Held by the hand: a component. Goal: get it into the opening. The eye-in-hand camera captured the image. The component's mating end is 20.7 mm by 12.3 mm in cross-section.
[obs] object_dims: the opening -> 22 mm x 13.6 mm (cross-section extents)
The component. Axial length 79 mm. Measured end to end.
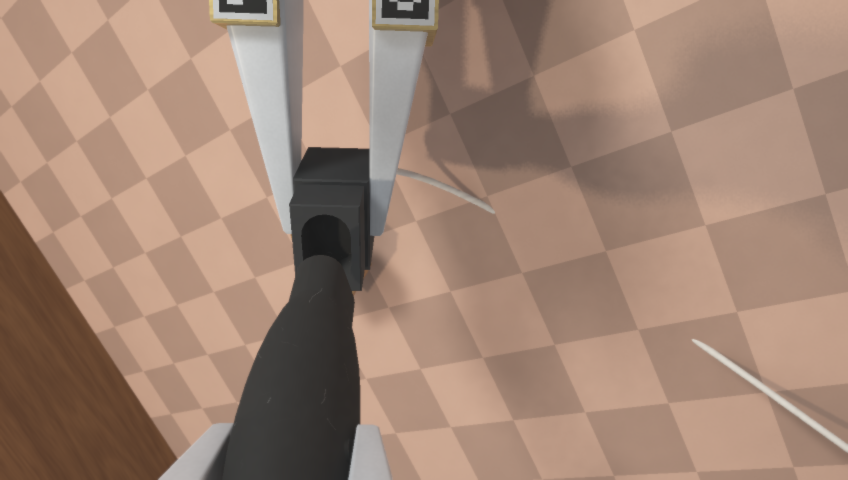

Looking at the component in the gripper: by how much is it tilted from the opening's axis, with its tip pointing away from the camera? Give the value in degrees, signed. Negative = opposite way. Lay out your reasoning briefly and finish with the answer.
Tip at (326, 286)
50 mm back along its center line: (297, 445)
If it were straight, that would be at (290, 435)
The difference has a component of 9.2 px away from the camera
At about 3.88 px/mm, that's 9.2 / 3.88 = 2.4 mm
Its back end leans asin(2.4 / 50) = 3° that way, so its tip points towards the camera
Answer: -3

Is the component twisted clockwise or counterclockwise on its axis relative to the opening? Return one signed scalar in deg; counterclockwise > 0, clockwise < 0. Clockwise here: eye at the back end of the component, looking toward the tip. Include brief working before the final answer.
Across its tip, its midline runs from (305, 290) to (348, 281)
Matched to the opening, that would run from (303, 286) to (349, 286)
So it's rolled about 15° counterclockwise
Answer: 15

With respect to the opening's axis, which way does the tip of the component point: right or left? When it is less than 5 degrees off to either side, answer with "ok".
ok

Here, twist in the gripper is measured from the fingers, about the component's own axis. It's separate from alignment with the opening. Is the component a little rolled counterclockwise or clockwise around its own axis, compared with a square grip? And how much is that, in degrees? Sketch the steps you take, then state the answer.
Across its tip, its midline runs from (305, 290) to (348, 281)
Square in the fingers, that would run from (303, 286) to (349, 286)
So it's rolled about 15° counterclockwise
Answer: Counterclockwise, 15 degrees

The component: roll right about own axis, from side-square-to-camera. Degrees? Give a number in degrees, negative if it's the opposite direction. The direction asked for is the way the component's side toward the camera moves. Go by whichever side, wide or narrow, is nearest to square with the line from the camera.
-26

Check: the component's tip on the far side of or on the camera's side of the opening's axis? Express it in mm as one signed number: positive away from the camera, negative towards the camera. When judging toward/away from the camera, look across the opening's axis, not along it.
2.3

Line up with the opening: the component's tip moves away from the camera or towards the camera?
Towards

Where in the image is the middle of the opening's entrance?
(326, 250)

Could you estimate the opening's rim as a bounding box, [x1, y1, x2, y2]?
[301, 214, 351, 282]

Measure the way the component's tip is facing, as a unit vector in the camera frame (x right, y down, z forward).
[-0.04, -0.52, 0.85]

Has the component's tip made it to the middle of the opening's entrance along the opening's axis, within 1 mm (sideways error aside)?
No

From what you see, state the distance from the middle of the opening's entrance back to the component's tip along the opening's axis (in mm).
14.1 mm

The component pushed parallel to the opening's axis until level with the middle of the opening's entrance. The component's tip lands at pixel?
(333, 259)
